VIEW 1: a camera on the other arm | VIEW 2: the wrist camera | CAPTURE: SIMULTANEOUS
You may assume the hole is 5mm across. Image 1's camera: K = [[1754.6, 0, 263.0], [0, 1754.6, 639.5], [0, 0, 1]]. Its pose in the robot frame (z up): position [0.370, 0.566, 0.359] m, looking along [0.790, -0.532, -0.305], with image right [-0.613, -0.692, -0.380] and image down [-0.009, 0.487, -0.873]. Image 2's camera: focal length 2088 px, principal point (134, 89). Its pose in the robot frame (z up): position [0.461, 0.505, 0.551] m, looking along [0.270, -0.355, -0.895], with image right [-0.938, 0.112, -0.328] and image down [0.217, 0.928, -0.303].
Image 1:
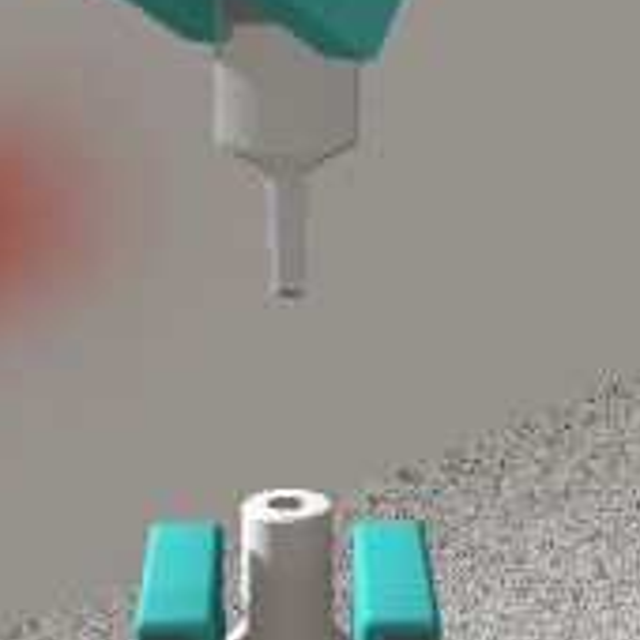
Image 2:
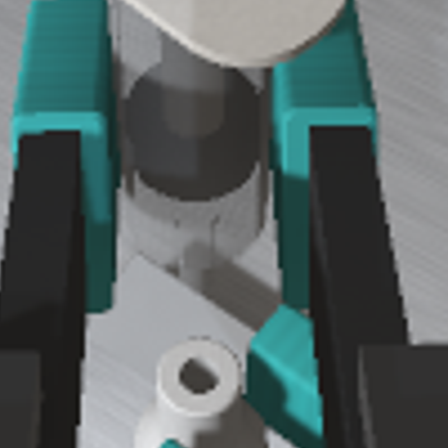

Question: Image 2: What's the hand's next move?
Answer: It's lined up and straight, so slide it straight in.
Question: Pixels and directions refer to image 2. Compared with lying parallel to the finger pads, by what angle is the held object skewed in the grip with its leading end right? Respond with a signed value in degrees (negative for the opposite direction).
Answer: 0
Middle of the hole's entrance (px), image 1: (288, 503)
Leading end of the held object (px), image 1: (287, 294)
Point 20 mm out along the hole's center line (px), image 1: (287, 334)
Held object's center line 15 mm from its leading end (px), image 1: (287, 155)
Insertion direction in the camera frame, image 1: [0.01, 0.91, 0.41]
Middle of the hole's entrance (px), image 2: (199, 375)
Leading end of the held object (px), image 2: (197, 279)
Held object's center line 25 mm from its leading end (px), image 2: (195, 164)
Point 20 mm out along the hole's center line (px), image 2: (197, 299)
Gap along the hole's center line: 24.6 mm
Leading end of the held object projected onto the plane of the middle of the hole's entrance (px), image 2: (199, 375)
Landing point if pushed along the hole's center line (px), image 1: (288, 503)
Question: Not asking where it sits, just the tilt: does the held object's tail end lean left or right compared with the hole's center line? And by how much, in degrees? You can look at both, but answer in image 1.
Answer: 0°
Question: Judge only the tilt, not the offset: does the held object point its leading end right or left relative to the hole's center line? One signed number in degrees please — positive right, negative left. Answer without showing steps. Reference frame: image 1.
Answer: 0
